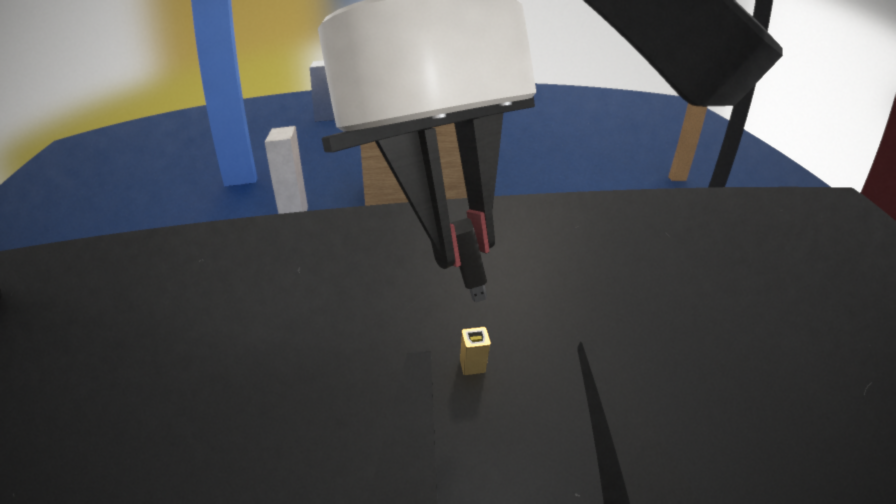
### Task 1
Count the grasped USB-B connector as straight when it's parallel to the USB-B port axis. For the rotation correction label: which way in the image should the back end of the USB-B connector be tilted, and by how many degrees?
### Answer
Right, 15°
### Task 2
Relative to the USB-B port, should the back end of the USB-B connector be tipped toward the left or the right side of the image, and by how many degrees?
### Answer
Toward the right side, 15 degrees
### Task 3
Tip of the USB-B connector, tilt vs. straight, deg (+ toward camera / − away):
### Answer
-5°
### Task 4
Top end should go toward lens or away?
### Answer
away
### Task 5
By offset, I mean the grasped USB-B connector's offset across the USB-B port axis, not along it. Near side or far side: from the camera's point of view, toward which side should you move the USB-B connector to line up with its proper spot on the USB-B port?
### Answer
Near side
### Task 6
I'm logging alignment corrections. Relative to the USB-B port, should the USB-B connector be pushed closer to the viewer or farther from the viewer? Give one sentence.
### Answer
It should be pushed closer to the viewer.
